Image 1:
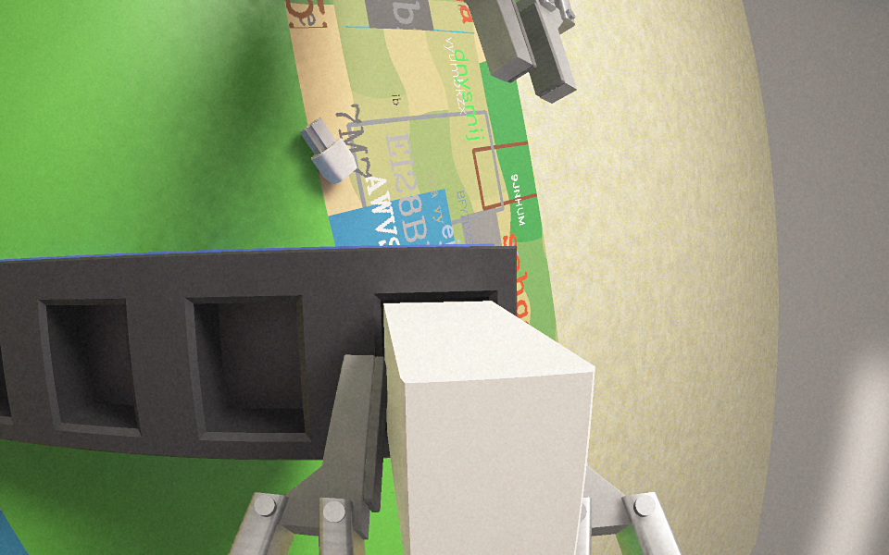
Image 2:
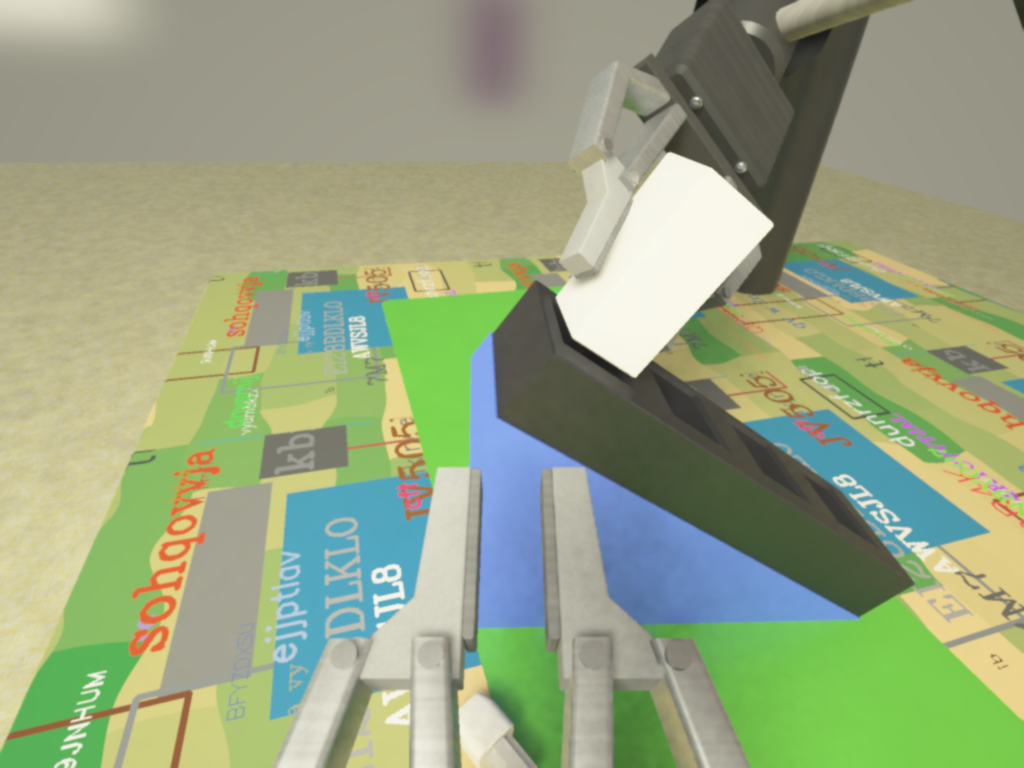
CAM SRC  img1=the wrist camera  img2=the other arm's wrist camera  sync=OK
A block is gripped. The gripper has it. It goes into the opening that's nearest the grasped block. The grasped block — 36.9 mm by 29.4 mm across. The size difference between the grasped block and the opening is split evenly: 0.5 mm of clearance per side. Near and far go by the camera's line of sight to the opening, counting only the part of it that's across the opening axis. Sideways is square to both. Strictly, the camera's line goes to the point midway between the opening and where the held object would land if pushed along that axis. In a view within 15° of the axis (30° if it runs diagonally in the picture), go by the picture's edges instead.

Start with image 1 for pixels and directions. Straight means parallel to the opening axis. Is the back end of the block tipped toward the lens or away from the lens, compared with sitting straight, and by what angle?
Away from the lens, 3°
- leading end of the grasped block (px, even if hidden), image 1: (438, 367)
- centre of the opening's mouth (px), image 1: (437, 366)
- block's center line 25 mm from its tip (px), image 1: (453, 398)
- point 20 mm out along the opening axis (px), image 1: (448, 385)
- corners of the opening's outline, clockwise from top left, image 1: (380, 300), (490, 297), (490, 426), (385, 433)
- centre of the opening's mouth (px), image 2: (590, 338)
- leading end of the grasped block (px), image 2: (592, 336)
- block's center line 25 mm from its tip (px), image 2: (636, 284)
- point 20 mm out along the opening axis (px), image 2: (625, 299)
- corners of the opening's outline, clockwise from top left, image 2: (553, 297), (608, 335), (631, 385), (567, 343)
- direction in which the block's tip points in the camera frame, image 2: [-0.58, 0.73, 0.37]
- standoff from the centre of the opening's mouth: 1 mm
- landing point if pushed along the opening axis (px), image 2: (590, 338)
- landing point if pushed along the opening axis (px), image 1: (437, 366)
